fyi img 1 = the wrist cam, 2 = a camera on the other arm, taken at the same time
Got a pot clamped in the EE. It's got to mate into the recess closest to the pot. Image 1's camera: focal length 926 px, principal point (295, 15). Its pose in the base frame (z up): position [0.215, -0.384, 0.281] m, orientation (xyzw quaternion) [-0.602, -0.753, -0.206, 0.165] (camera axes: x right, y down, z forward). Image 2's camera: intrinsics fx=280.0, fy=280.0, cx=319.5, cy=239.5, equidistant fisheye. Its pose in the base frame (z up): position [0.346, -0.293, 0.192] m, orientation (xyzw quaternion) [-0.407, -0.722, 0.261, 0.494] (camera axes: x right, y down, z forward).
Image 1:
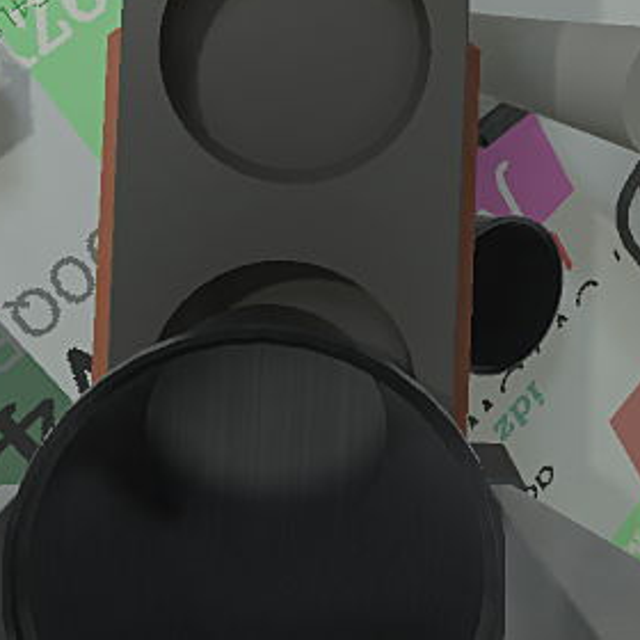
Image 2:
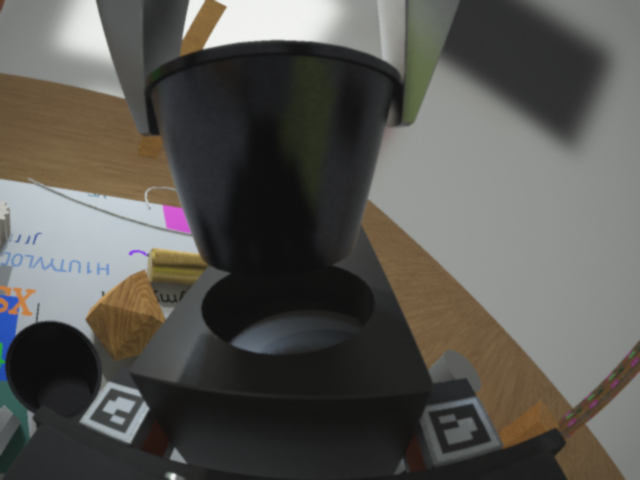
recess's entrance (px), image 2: (287, 295)
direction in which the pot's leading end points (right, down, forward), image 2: [0.00, 0.94, 0.34]
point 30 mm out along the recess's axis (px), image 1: (277, 482)
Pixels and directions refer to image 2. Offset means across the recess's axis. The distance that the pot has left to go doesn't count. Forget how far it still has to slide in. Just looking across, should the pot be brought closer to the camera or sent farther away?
closer
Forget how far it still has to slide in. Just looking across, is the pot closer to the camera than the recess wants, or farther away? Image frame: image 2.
farther away
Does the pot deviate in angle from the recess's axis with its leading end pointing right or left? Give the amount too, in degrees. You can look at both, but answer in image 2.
0°
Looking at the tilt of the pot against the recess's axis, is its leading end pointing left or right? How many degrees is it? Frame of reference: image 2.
0°
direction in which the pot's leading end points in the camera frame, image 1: [0.00, 0.00, 1.00]
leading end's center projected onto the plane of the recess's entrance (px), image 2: (280, 293)
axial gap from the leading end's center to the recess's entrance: 15.7 mm
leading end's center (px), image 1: (266, 430)
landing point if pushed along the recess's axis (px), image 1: (268, 390)
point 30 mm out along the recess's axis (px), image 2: (282, 187)
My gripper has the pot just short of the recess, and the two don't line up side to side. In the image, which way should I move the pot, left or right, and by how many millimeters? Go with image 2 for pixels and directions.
Right, 2.0 mm
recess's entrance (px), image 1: (280, 396)
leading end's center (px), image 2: (276, 241)
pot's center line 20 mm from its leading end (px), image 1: (261, 495)
